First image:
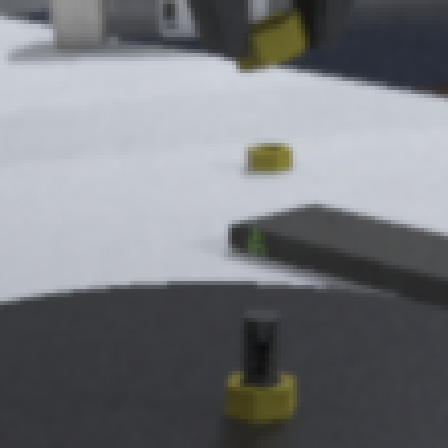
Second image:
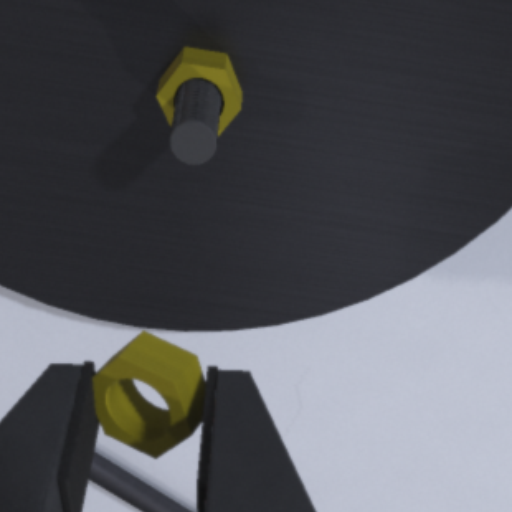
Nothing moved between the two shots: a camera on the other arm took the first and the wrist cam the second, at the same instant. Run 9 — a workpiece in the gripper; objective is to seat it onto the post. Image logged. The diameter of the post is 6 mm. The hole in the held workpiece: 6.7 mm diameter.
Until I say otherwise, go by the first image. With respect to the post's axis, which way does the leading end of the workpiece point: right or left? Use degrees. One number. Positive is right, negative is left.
21
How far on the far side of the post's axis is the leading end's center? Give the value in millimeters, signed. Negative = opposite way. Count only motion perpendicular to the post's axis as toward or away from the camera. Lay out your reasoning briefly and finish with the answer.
The first image: leading end at (274, 58), post at (261, 314)
The second image: leading end at (162, 380), post at (192, 143)
Let g be the gap along the axis, d the offset away from the first image's camera, and s the offset to the right in the first image
s ≈ 1.4 mm
In the first image it looks 37.1 mm out along the axis: 0.95 g + 0.3 d = 37.1
In the second image it looks 21.4 mm out along the axis: 0.47 g - 0.83 d + 0.3 s = 21.4
Solving: g = 39.9 mm, d = -2.7 mm
Answer: -2.7
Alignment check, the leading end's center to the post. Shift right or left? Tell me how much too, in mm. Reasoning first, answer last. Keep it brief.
Leading end at (274, 58), post at (261, 314)
Gap along the axis ≈ 39.7 mm
Pushed straight on, it lands at (271, 319)
Its miss has a component of 9.5 px right
Scale that way ≈ 6.72 px/mm
Offset = 9.5 / 6.72 = 1.4 mm
Answer: 1.4 mm left
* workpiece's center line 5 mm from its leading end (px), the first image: (261, 26)
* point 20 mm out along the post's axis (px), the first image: (263, 186)
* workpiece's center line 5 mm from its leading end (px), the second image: (138, 409)
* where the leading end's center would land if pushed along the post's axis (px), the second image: (192, 166)
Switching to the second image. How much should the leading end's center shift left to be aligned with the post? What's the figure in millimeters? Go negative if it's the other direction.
0.4
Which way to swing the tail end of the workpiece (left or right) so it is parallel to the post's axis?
right
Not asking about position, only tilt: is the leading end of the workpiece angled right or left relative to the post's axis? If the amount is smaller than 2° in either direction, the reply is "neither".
right
